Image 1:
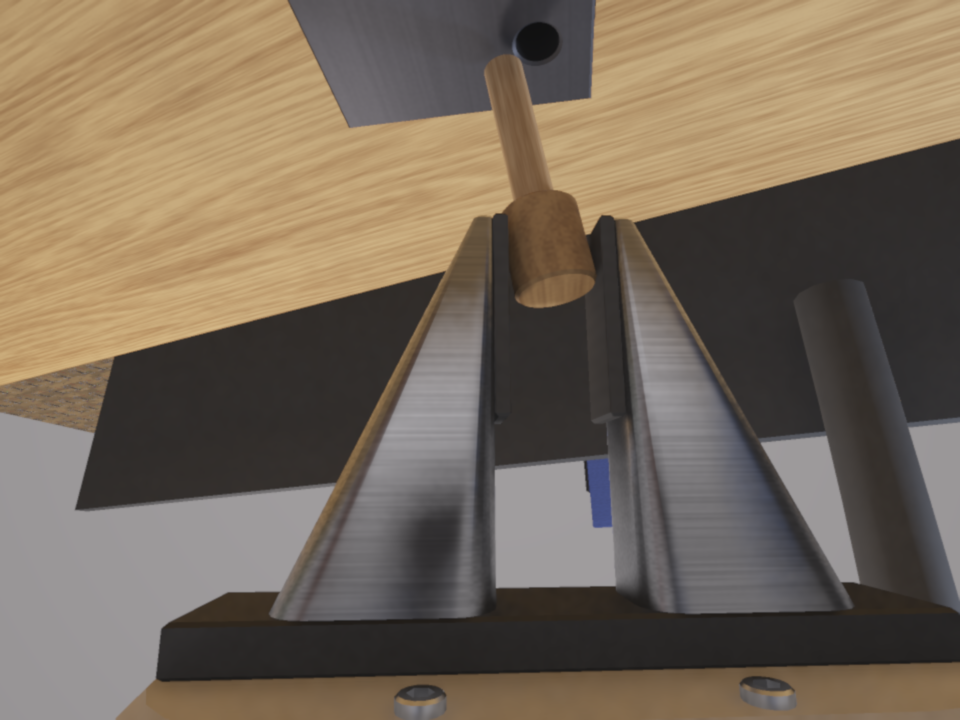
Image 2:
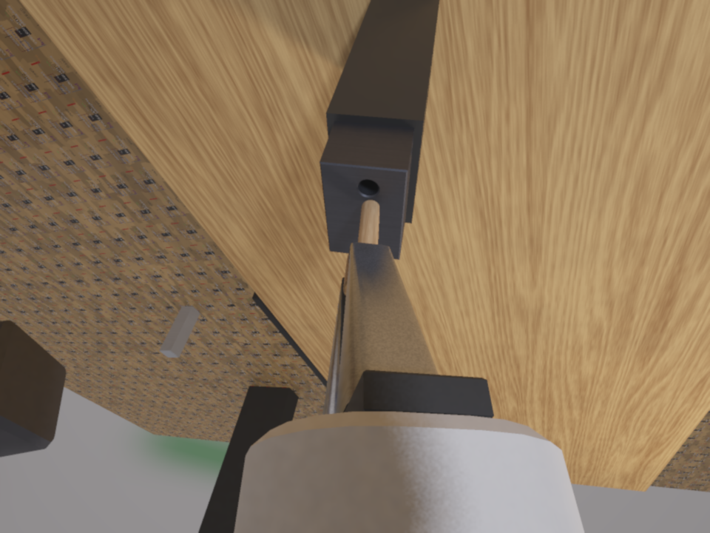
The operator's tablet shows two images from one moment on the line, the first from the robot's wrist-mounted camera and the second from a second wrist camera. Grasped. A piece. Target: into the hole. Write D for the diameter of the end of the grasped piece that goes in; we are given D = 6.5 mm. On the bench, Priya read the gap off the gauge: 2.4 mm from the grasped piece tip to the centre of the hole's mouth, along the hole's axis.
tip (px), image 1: [502, 66]
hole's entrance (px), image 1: [537, 44]
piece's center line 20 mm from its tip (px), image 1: [526, 165]
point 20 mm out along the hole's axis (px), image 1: [544, 137]
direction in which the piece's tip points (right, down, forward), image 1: [-0.18, -0.94, 0.30]
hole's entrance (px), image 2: [368, 188]
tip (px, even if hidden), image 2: [370, 206]
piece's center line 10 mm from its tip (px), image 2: [369, 223]
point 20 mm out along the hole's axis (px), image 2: [358, 229]
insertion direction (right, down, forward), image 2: [0.17, -0.77, 0.62]
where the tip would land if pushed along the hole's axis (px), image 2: [371, 201]
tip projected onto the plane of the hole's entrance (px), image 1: [501, 56]

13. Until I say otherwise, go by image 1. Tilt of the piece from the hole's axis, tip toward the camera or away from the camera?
toward

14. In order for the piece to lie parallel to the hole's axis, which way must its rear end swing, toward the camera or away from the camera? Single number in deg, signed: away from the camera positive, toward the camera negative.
-6

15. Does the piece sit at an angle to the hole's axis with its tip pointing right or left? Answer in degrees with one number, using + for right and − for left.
-9

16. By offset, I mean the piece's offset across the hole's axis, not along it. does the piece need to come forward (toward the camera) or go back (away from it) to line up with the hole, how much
forward, 1.5 mm

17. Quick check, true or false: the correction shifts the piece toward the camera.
True

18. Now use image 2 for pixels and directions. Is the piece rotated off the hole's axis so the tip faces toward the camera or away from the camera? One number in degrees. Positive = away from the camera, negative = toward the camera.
10

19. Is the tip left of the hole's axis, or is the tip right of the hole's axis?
right
